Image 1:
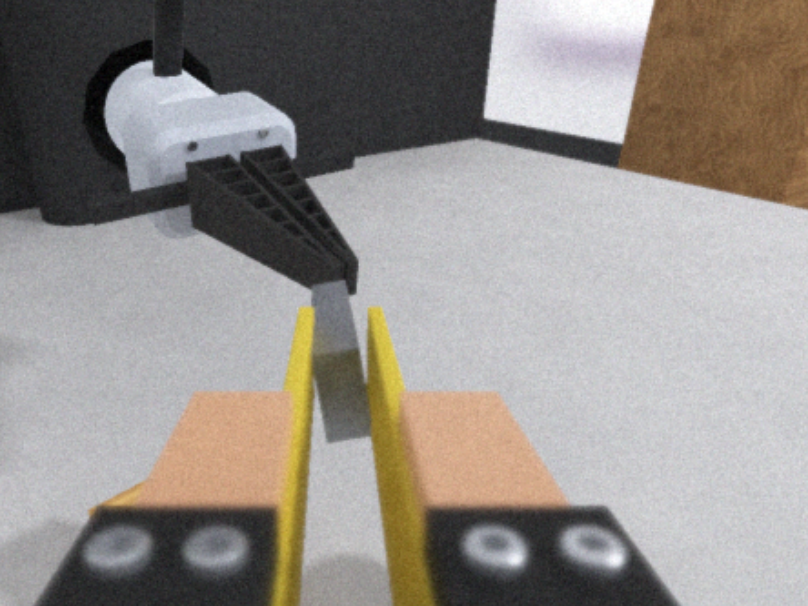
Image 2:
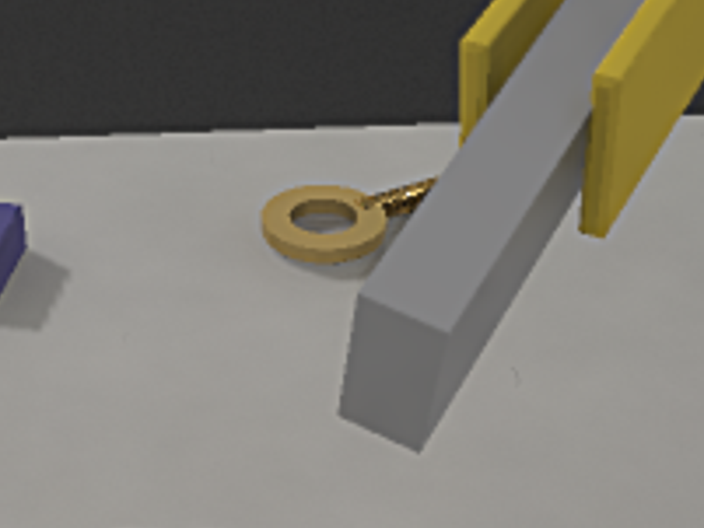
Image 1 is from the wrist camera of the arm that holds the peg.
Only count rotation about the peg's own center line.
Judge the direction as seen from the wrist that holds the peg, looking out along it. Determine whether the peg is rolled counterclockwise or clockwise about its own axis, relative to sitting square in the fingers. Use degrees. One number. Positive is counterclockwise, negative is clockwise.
9.6

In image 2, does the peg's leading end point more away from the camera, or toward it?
Toward
